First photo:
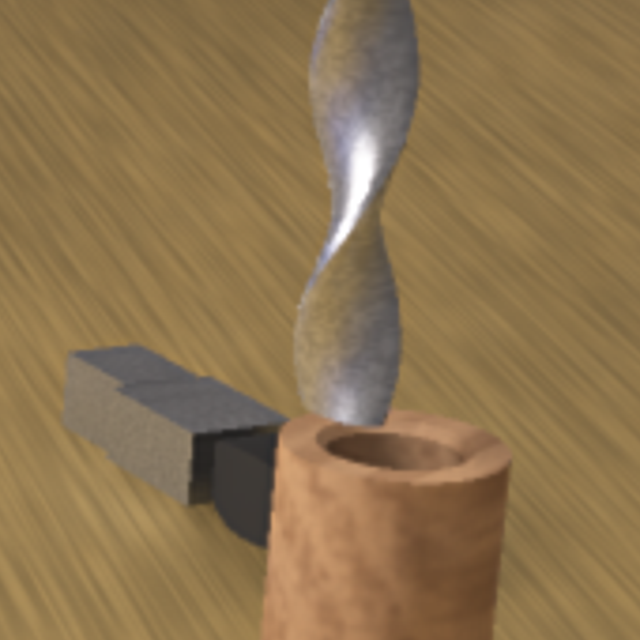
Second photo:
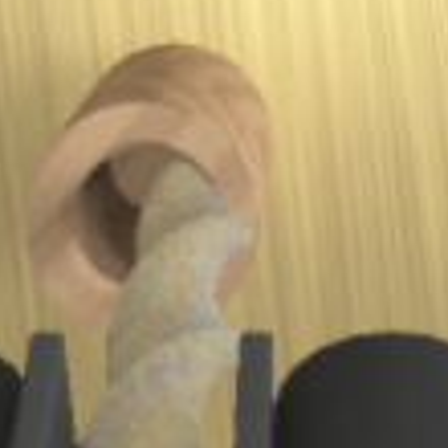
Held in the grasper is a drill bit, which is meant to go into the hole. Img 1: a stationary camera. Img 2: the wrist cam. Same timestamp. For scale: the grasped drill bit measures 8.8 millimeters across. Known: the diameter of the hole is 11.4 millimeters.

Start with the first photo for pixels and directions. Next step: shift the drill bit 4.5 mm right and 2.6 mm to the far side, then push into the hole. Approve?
No. Tilt the drill bit's back end 3 degrees to the near side, pivoting on its leading end. Then make that move, and guide it straight in.
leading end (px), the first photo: (343, 414)
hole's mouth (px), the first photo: (395, 444)
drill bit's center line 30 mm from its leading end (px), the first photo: (365, 49)
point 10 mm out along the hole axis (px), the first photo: (406, 327)
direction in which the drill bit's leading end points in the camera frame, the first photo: [-0.06, 0.97, 0.24]
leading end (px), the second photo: (199, 208)
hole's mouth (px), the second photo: (141, 221)
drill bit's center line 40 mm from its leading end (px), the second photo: (163, 418)
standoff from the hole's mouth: 3.0 mm
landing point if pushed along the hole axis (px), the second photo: (202, 199)
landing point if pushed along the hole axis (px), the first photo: (340, 449)

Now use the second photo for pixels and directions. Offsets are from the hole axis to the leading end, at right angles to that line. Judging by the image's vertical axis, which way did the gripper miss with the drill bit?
Up

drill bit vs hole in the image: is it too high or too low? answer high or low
high
